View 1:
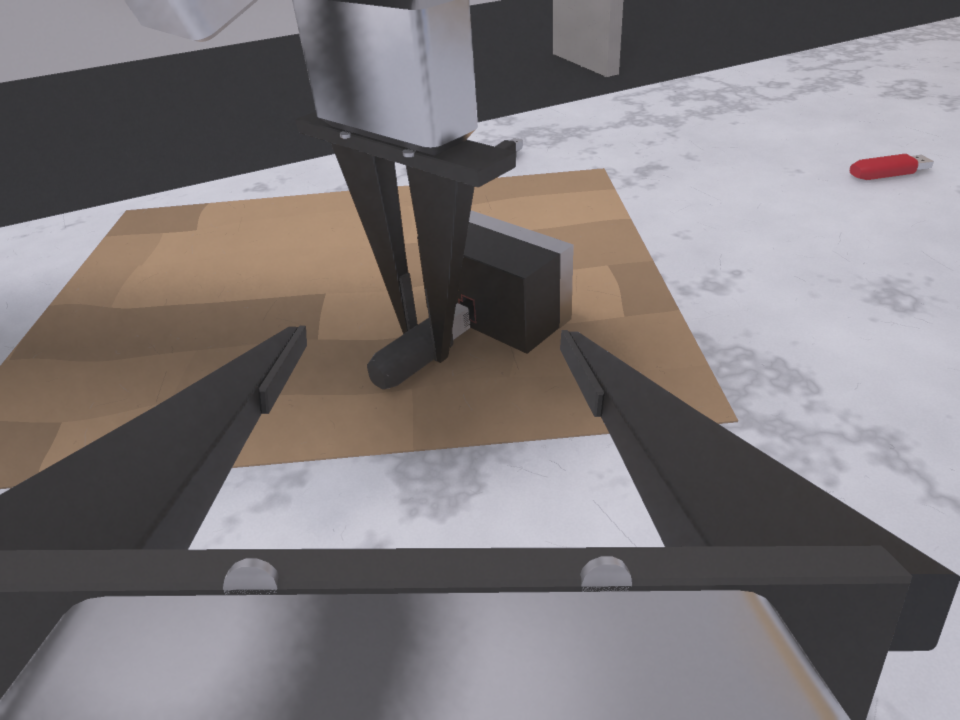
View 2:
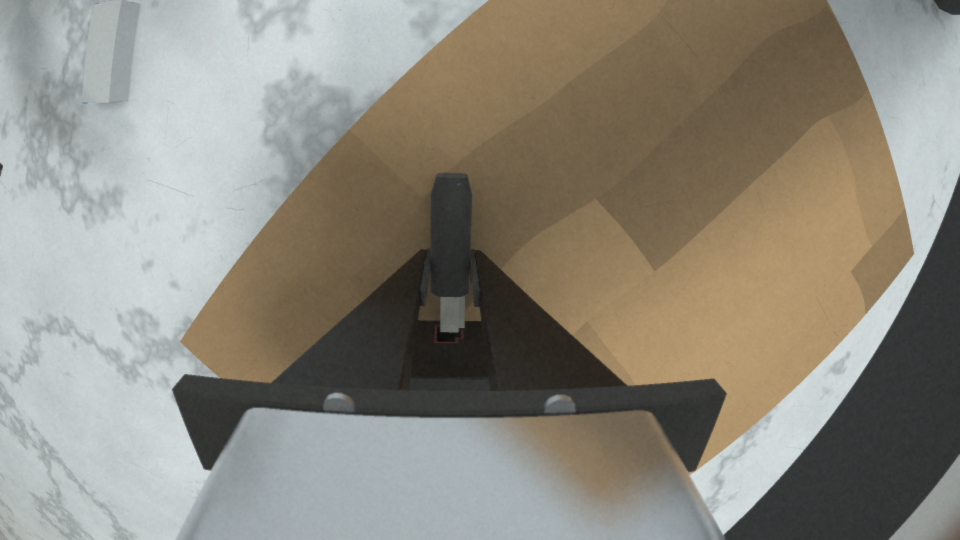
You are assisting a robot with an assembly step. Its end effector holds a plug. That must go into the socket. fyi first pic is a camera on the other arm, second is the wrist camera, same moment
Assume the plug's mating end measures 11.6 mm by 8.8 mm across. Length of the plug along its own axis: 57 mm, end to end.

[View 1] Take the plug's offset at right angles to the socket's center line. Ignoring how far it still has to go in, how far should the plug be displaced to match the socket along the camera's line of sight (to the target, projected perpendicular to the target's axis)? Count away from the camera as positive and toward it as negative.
-3.1 mm

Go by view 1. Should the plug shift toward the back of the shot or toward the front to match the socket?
Toward the front

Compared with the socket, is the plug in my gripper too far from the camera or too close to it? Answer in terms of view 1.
It's too far from the camera.

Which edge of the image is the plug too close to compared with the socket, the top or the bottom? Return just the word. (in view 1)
bottom
